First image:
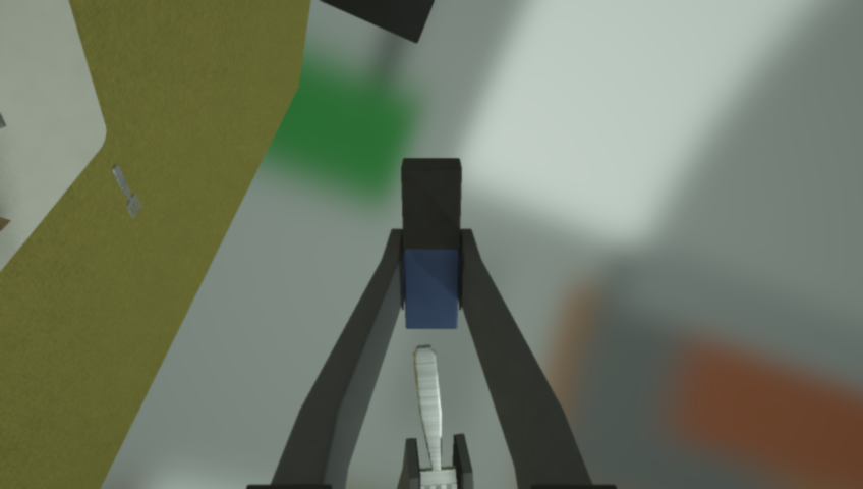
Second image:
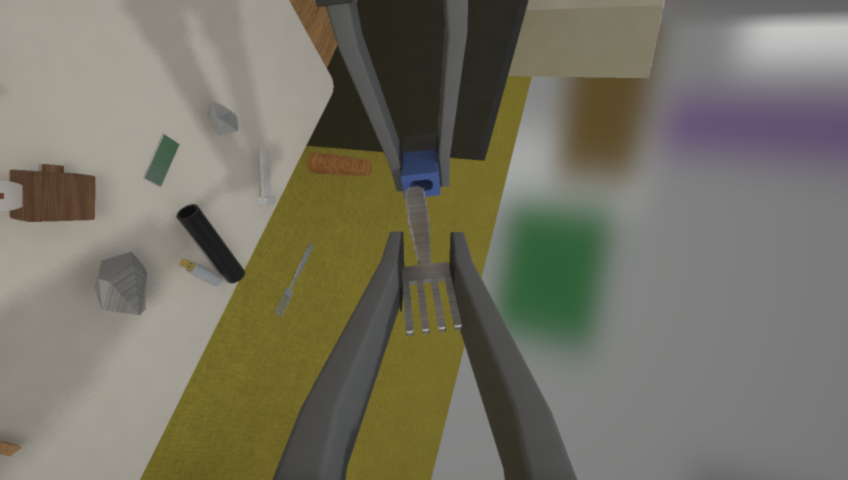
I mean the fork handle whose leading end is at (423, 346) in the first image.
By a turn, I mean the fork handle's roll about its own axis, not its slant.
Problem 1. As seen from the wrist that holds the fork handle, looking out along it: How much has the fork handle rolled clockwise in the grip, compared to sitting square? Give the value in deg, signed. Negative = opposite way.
-5.4
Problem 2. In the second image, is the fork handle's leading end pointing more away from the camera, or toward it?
Away
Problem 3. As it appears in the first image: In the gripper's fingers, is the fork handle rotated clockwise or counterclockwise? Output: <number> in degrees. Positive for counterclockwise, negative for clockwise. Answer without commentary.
-5.4
